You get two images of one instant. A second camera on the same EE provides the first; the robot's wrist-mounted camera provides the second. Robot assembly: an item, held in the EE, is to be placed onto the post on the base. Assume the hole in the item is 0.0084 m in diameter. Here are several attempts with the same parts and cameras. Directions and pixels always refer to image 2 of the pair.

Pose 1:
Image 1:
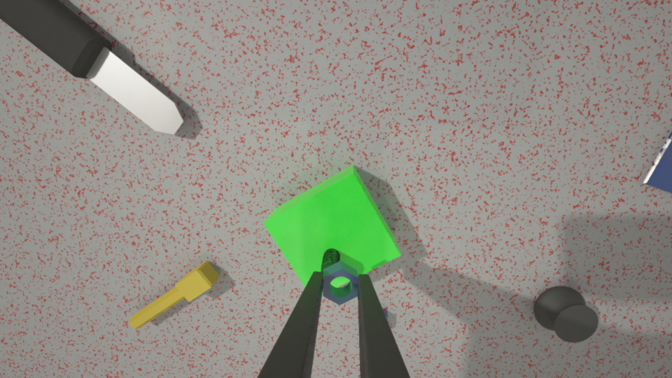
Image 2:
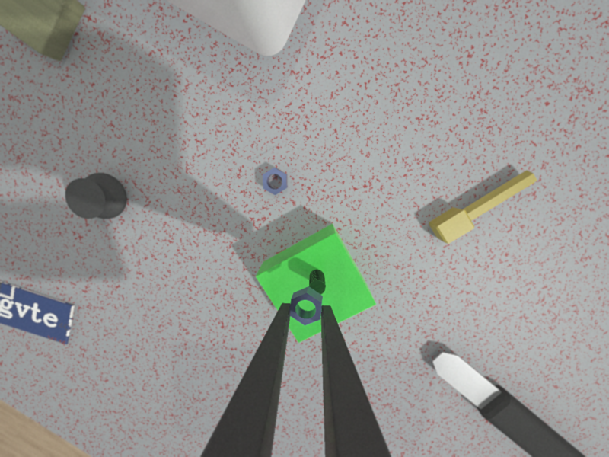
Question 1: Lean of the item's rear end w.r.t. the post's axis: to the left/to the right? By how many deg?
6° left
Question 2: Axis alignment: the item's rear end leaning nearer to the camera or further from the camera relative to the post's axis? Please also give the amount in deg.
0°
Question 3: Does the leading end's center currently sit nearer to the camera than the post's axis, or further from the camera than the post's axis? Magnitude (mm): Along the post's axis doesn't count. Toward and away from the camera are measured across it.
2 mm further
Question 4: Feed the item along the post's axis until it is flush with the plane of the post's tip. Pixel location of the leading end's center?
(308, 291)
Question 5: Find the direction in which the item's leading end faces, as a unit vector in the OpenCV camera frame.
[0.13, -0.21, 0.97]

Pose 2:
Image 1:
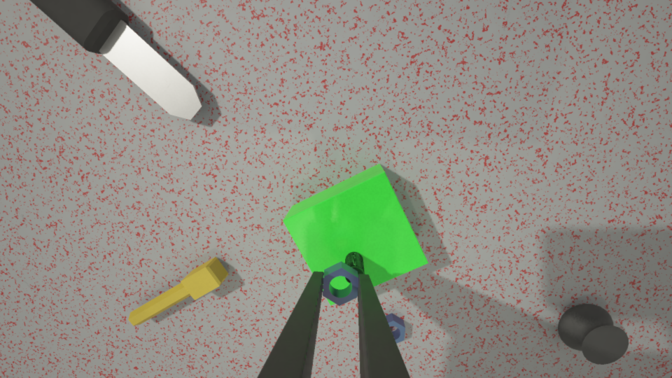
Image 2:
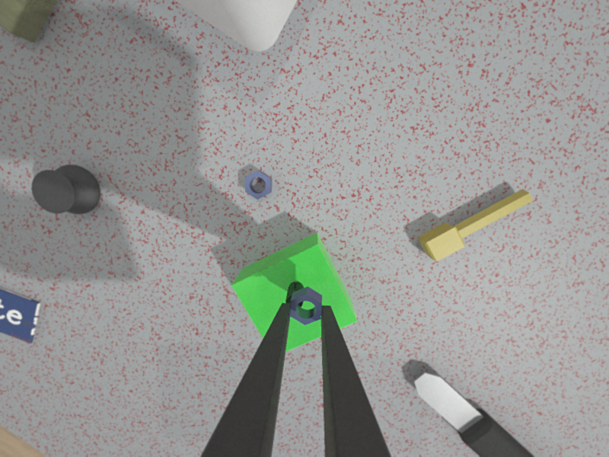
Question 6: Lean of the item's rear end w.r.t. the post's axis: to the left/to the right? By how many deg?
3° left
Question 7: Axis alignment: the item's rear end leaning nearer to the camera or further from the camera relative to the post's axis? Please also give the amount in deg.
5° further
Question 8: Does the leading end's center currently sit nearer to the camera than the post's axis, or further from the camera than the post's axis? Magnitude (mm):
2 mm nearer
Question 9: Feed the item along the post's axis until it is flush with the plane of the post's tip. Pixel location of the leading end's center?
(307, 300)
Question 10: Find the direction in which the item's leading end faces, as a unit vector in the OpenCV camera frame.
[0.08, -0.30, 0.95]

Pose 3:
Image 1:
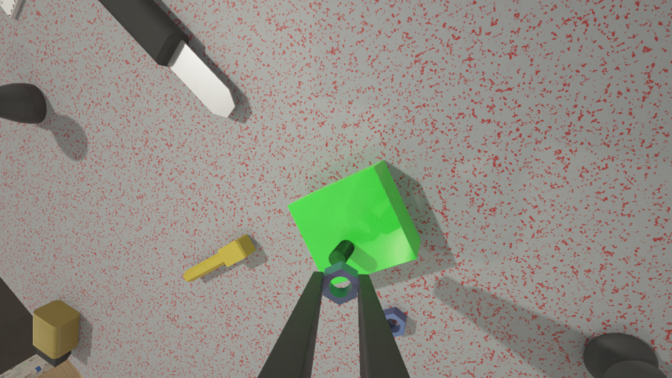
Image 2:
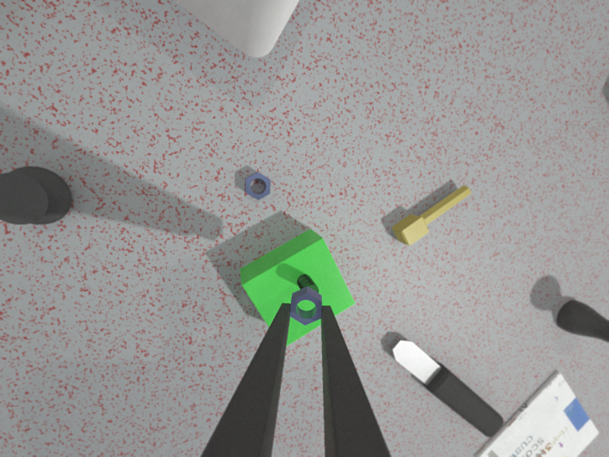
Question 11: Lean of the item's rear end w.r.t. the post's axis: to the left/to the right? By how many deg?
17° left
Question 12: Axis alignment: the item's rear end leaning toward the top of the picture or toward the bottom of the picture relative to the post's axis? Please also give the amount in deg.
0°
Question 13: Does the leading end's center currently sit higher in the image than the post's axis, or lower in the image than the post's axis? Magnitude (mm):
1 mm higher
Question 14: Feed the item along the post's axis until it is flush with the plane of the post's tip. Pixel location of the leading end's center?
(300, 290)
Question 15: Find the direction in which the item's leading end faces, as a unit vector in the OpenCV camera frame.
[0.03, -0.22, 0.98]

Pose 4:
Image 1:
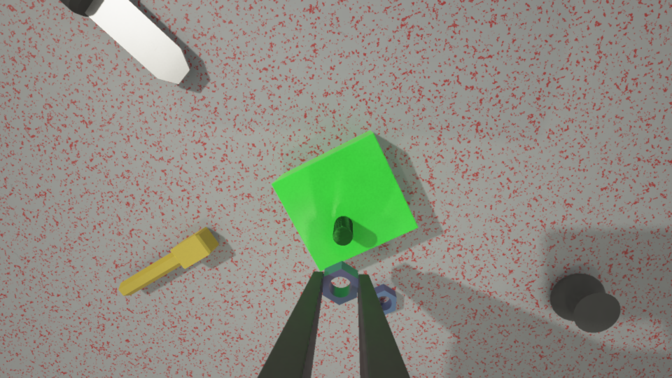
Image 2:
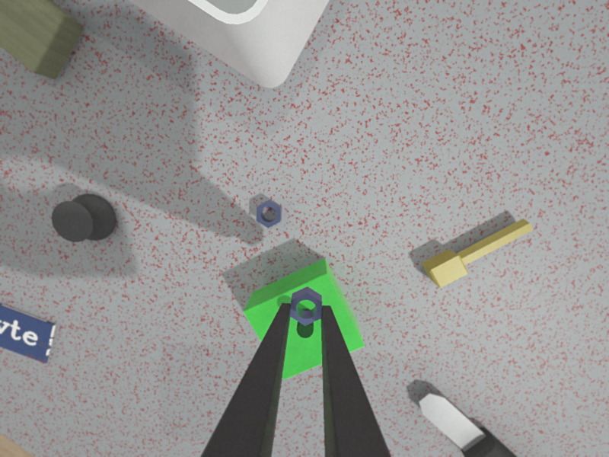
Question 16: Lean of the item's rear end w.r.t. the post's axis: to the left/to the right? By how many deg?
0°
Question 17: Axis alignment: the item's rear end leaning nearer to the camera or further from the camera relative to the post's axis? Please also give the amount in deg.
0°
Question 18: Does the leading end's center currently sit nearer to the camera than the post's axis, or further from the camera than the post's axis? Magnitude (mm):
16 mm nearer
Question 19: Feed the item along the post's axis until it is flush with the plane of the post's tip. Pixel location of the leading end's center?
(306, 298)
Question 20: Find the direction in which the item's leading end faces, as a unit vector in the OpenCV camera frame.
[0.03, -0.21, 0.98]

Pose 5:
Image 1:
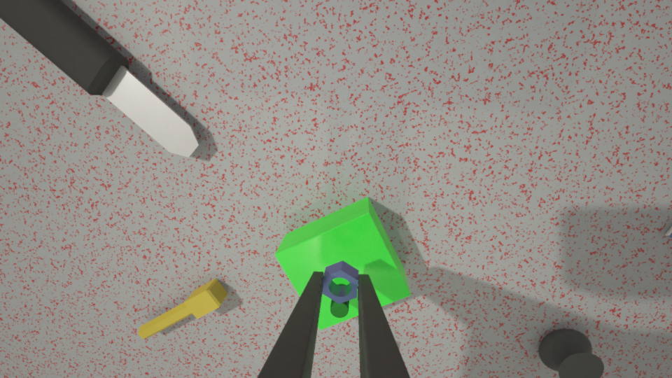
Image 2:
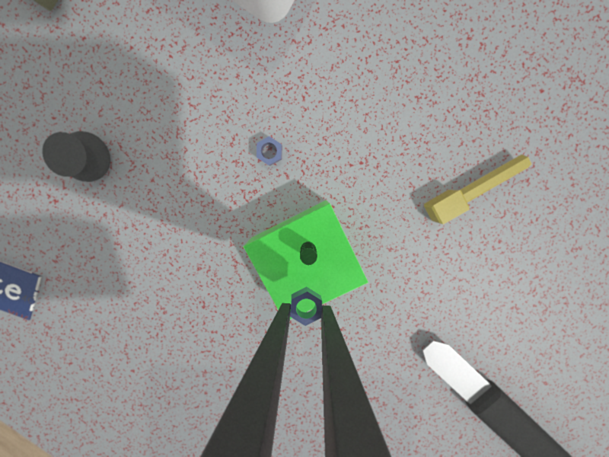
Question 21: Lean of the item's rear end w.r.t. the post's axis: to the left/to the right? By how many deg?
2° right
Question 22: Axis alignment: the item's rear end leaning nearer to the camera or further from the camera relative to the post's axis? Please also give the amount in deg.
3° nearer
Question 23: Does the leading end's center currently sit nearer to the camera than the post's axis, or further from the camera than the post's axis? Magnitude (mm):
19 mm further
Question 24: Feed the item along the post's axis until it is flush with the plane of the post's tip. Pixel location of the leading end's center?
(305, 298)
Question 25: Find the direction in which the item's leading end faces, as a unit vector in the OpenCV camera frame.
[-0.04, -0.10, 0.99]

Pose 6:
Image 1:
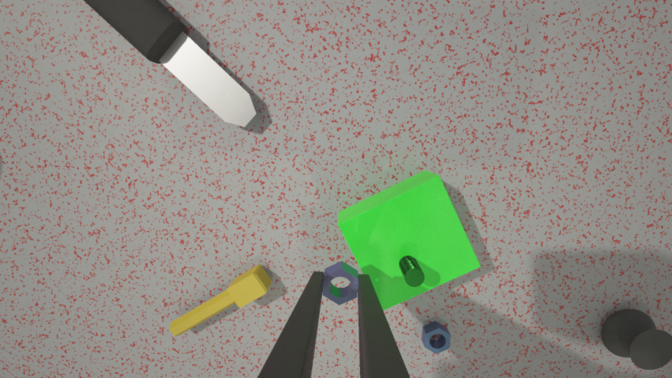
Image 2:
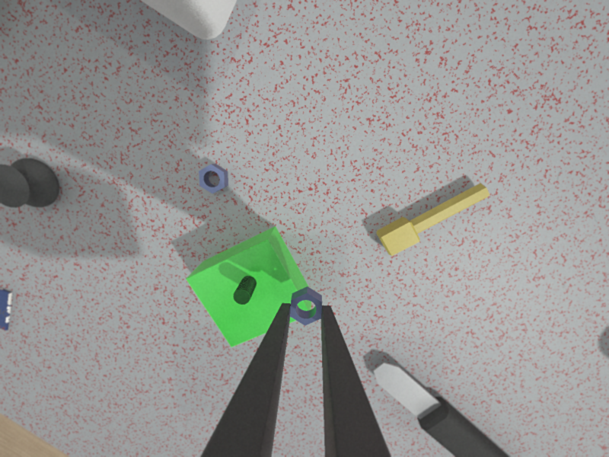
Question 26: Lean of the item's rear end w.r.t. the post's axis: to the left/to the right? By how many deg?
0°
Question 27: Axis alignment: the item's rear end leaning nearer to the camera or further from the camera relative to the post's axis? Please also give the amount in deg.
4° nearer
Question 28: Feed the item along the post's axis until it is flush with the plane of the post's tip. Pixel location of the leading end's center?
(306, 299)
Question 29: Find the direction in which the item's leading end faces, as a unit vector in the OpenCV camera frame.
[0.03, -0.22, 0.98]
